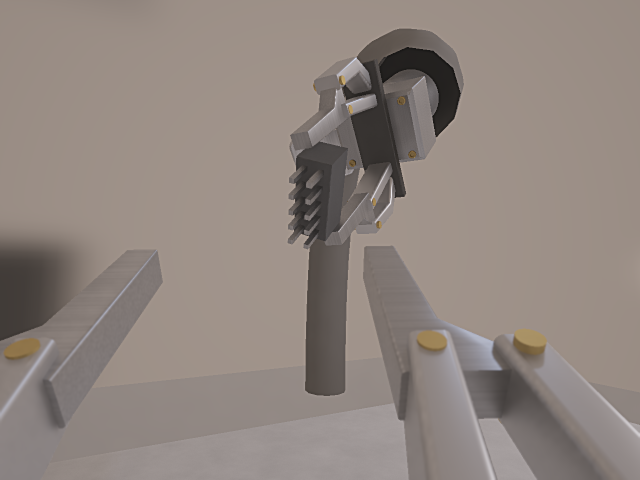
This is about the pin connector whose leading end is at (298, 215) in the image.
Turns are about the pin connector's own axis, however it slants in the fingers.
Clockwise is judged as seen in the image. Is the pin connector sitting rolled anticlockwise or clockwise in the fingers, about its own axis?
clockwise
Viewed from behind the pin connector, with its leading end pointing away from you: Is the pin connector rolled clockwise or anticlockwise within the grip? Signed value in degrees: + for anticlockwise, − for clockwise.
22
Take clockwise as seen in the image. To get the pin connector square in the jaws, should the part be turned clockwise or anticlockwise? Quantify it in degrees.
22 degrees anticlockwise
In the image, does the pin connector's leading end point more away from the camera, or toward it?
toward
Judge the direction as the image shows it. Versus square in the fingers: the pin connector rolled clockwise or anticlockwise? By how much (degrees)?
22 degrees clockwise
